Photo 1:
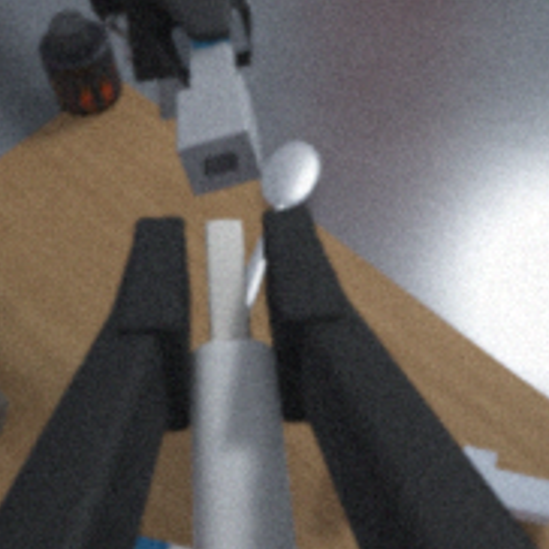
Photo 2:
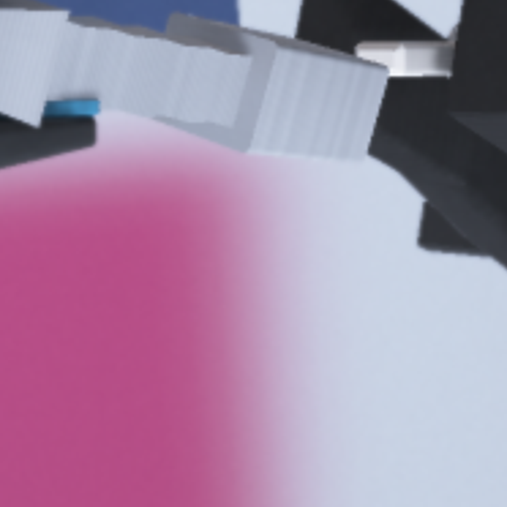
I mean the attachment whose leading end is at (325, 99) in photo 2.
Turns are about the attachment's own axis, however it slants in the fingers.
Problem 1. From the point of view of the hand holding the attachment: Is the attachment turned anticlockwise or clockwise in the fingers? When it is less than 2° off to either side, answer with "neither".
Clockwise
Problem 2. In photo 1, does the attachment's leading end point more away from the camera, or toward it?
Toward
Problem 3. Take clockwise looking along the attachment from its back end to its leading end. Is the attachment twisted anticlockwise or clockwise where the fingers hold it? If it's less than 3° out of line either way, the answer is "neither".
Clockwise
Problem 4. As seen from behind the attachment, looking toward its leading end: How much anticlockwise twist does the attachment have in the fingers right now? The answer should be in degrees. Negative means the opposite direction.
-14
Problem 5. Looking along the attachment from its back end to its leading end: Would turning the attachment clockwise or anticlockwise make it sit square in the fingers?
Anticlockwise
